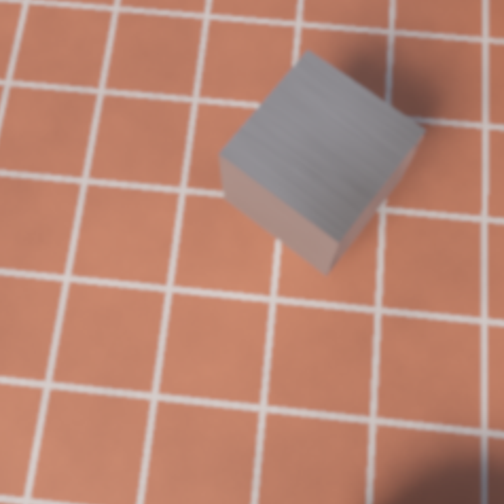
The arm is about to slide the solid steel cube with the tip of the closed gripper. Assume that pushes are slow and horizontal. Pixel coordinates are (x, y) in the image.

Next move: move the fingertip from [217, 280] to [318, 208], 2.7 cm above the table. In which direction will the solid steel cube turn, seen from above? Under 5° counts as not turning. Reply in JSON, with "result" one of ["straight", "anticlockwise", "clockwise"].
{"result": "anticlockwise"}
